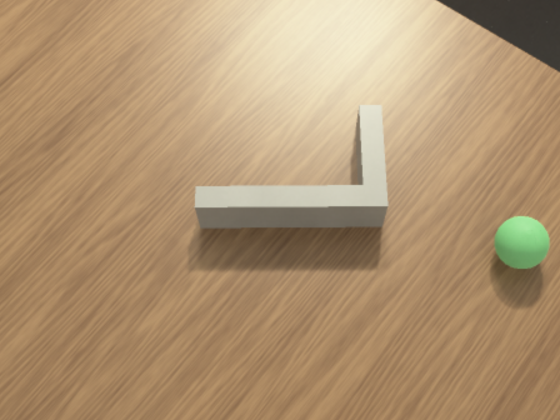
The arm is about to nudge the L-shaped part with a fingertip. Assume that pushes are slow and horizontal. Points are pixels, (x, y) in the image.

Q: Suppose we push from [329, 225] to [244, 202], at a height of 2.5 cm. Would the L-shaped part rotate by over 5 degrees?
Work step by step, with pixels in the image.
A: In the image, it goes mostly left.
The center of mass is at [317, 189]. Projected to the push's height, it's at [318, 183].
The push's line passes below the center of mass.
Pushing left, below the center of mass, turns it clockwise.
Answer: Yes
